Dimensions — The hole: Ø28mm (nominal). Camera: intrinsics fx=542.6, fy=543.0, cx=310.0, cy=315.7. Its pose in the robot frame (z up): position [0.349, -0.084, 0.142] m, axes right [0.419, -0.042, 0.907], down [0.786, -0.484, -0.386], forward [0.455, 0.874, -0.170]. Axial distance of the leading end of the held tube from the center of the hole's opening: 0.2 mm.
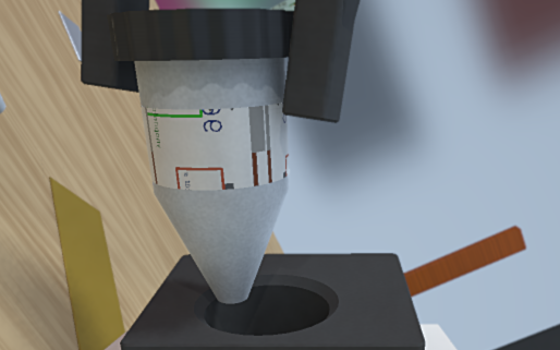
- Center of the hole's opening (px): [266, 301]
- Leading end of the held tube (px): [232, 297]
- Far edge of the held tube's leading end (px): [232, 291]
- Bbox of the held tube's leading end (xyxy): [217, 291, 247, 303]
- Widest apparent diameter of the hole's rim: 126 px
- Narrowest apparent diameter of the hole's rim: 53 px
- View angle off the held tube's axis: 66.1°
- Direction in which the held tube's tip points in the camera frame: [0.02, 0.90, 0.44]
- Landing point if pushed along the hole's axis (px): [232, 297]
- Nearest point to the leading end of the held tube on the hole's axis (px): [266, 300]
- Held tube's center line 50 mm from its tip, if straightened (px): [210, 50]
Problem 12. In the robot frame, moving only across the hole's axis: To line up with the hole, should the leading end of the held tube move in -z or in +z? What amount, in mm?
+z, 7 mm
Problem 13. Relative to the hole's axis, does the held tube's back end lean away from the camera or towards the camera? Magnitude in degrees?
0.0°
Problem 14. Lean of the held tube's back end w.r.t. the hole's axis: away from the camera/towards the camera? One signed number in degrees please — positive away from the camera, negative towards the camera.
0.0
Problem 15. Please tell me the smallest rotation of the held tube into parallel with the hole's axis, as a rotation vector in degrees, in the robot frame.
[0, 0, 0]
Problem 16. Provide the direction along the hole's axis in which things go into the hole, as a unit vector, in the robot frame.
[0.91, -0.05, -0.40]
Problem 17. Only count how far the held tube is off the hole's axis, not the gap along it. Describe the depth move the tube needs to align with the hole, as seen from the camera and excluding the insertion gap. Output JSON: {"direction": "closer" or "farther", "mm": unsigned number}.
{"direction": "closer", "mm": 3}
